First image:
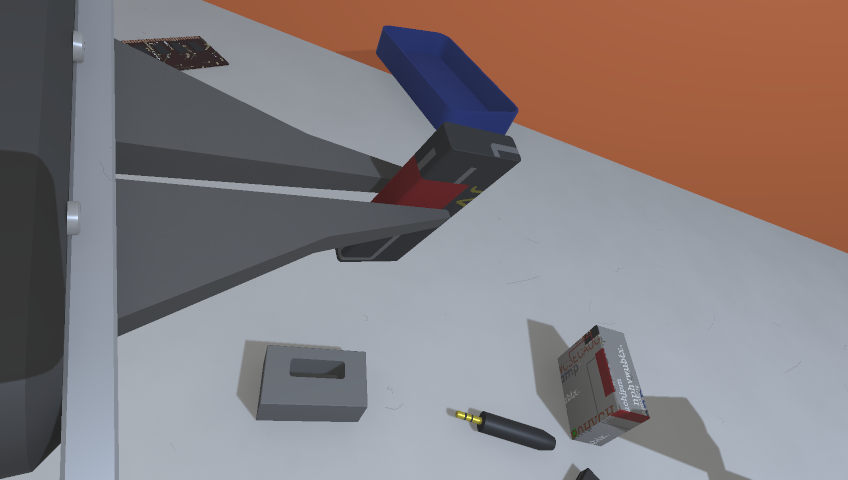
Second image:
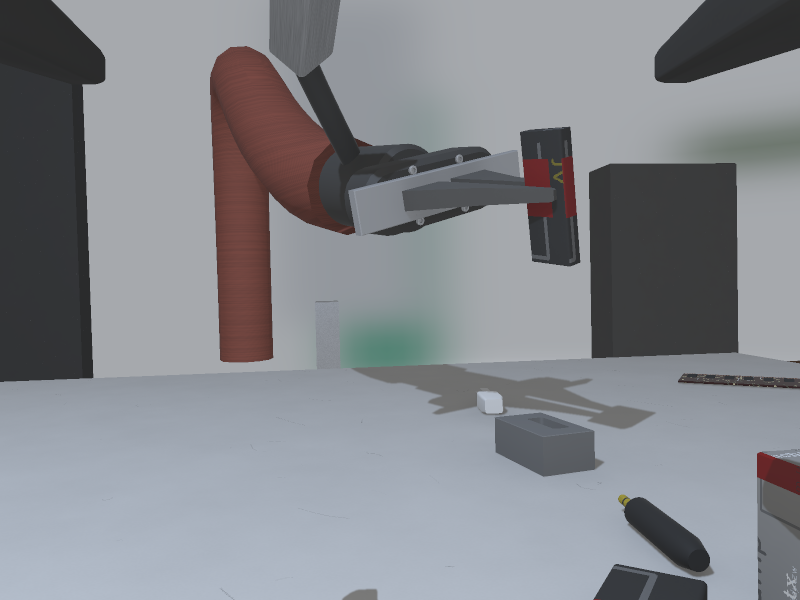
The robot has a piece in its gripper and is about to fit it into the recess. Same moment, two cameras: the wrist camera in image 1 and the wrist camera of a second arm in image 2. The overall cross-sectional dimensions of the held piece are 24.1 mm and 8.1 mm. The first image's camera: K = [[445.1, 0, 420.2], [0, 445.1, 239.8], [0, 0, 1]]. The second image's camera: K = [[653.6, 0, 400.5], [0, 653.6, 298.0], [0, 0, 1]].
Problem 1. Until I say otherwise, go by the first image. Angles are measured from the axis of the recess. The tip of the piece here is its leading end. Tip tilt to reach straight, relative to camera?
8° toward the camera.

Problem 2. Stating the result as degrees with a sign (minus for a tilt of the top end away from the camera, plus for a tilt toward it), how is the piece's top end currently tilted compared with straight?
+8°

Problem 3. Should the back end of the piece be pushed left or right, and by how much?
Left, 15°

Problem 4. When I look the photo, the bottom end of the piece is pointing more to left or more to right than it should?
left

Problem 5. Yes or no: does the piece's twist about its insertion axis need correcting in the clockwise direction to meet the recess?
Yes

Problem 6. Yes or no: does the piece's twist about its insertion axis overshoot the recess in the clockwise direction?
No

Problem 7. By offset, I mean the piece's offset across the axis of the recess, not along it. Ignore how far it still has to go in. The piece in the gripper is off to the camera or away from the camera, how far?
Away from the camera, 5.0 mm.

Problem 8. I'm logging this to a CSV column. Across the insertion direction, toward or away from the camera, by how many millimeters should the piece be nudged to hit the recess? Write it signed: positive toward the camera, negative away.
5.0
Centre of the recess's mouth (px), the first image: (318, 368)
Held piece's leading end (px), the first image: (367, 251)
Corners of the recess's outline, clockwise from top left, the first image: (290, 357), (345, 361), (345, 379), (289, 376)
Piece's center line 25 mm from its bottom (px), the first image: (405, 215)
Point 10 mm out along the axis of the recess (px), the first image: (322, 357)
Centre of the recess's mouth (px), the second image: (547, 422)
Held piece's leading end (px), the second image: (555, 261)
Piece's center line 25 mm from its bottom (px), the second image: (551, 210)
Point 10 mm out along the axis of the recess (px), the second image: (547, 402)
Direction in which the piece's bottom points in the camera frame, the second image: [0.15, 0.94, 0.29]
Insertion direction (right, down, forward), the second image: [0.02, 1.00, 0.03]
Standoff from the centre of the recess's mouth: 77.8 mm
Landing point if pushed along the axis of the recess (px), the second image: (558, 422)
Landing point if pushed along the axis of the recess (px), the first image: (322, 359)
